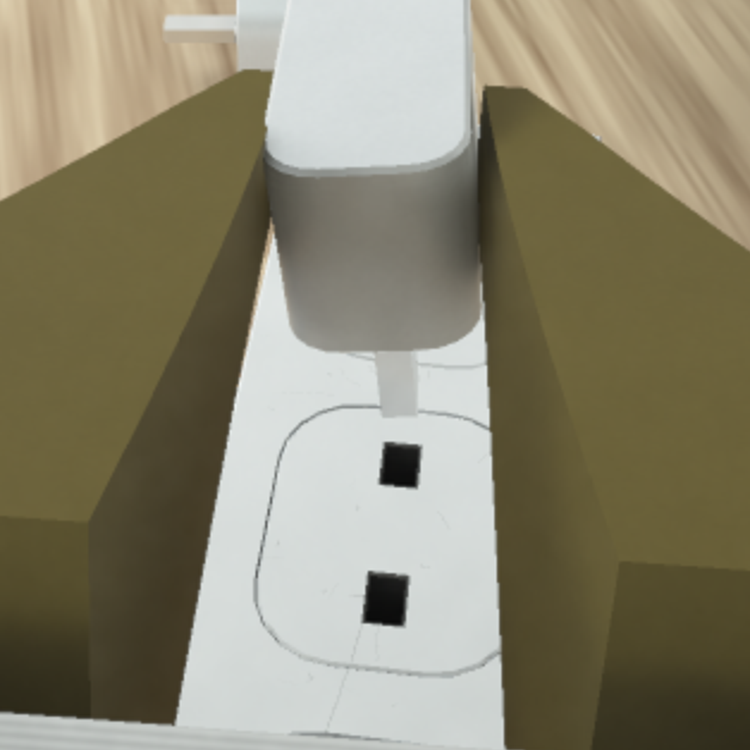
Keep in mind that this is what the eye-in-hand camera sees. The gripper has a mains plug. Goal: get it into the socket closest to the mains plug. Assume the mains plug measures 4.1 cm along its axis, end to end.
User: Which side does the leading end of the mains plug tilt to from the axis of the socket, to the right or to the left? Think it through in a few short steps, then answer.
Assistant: Leading end at (403, 334)
30 mm back along its center line: (382, 127)
If it were straight, that would be at (416, 136)
The difference has a component of 35.7 px to the left
At about 9.32 px/mm, that's 35.7 / 9.32 = 3.8 mm
Its rear end leans asin(3.8 / 30) = 7° that way, so its leading end points to the right
Answer: Right
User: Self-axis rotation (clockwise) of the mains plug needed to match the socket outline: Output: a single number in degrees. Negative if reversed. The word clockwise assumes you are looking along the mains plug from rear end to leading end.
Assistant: 3
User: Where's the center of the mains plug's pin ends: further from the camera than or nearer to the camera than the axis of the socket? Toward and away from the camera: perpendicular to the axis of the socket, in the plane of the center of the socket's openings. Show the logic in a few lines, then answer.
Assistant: Leading end at (403, 334), socket at (393, 528)
Gap along the axis ≈ 36.4 mm
Pushed straight in, it lands at (390, 523)
Its miss has a component of 5.0 px further from the camera
Scale that way ≈ 6.09 px/mm
Offset = 5.0 / 6.09 = 0.8 mm
Answer: Further
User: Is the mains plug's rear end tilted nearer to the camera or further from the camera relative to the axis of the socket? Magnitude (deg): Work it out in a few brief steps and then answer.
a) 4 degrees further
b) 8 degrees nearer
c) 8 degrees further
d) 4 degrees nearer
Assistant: If it were straight, the mains plug would be seen about 44° from end-on
It's seen about 48° from end-on
Its rear end leans 48 - 44 = 4° further from the camera, so its leading end points nearer to the camera
Answer: a
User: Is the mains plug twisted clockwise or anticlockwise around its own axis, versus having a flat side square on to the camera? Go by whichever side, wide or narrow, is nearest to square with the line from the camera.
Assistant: Clockwise
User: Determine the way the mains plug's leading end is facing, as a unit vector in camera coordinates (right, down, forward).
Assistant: [0.10, 0.82, 0.57]
